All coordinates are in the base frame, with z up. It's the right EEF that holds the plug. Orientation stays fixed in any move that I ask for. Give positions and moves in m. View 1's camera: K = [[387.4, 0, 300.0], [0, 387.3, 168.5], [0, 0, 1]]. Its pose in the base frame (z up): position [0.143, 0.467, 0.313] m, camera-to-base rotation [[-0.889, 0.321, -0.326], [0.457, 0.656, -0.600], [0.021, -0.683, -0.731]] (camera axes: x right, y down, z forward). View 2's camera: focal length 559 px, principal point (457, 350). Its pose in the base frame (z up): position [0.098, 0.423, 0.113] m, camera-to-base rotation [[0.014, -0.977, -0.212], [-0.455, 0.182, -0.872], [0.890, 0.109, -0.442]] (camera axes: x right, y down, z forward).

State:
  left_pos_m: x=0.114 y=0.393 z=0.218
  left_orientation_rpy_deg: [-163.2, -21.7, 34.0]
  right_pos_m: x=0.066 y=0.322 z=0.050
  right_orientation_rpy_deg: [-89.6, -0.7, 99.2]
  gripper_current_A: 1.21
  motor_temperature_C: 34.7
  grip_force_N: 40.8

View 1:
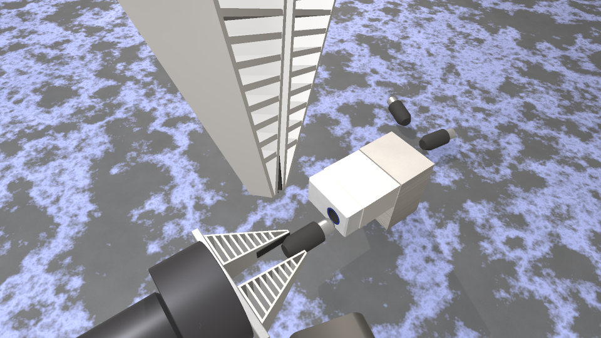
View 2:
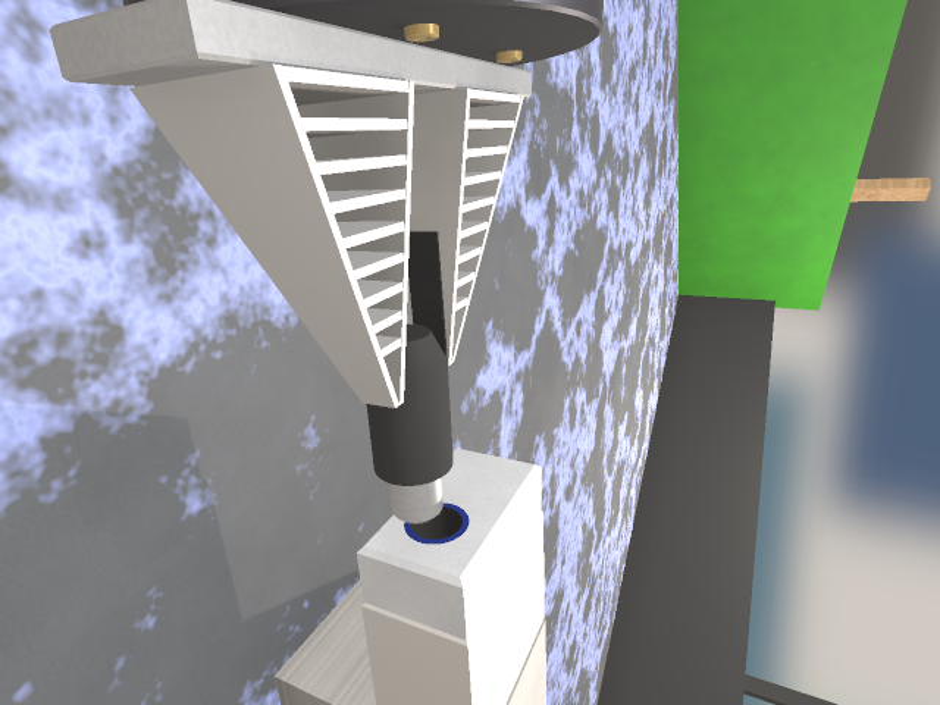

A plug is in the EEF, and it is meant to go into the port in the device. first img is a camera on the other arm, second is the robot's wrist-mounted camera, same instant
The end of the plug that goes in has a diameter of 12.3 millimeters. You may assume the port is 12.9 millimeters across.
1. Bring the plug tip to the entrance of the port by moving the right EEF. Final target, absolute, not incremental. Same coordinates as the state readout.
x=0.062 y=0.318 z=0.053
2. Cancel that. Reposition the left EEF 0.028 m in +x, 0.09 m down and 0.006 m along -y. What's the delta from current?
x=0.028 y=-0.006 z=-0.090
